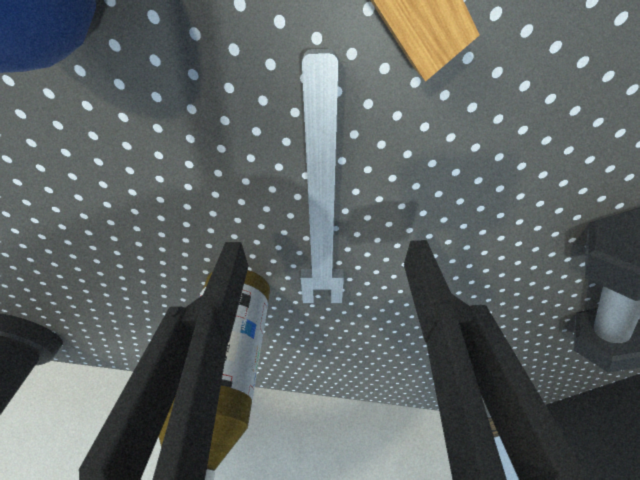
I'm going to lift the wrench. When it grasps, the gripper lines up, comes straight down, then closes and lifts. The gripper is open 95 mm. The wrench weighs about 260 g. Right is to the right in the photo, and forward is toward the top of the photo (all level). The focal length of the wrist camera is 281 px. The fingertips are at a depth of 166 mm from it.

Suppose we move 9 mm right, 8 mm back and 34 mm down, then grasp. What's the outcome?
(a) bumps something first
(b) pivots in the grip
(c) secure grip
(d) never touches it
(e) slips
c
